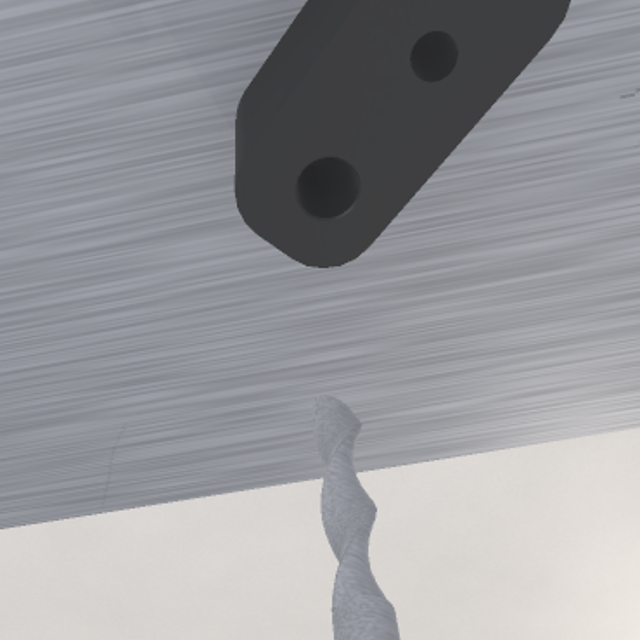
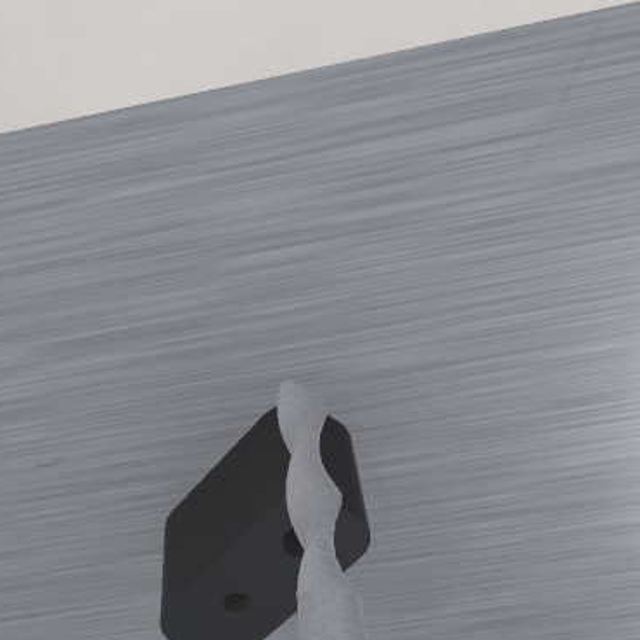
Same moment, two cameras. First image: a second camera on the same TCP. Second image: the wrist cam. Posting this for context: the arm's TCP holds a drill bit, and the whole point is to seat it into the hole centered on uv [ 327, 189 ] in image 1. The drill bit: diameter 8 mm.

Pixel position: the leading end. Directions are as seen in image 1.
[334, 408]

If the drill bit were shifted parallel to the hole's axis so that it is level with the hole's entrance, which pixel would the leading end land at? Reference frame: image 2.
[299, 389]

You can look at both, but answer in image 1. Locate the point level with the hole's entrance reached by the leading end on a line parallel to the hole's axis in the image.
[333, 402]

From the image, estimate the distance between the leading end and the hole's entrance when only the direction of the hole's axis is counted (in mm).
2

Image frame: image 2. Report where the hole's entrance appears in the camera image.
[303, 542]

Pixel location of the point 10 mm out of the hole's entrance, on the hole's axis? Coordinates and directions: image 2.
[307, 581]

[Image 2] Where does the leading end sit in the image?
[299, 395]

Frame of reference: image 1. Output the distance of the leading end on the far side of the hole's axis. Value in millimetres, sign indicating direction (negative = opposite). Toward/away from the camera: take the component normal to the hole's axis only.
+36

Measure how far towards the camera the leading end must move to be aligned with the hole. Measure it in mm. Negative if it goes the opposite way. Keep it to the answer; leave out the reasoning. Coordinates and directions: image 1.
+36

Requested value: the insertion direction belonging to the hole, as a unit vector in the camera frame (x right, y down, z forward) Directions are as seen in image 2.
[-0.02, -0.64, 0.76]

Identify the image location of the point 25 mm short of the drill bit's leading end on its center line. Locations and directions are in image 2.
[313, 496]

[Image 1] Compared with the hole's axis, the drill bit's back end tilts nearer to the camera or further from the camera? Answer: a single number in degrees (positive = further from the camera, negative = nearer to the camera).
0

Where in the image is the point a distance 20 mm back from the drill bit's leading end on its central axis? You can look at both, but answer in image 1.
[345, 486]
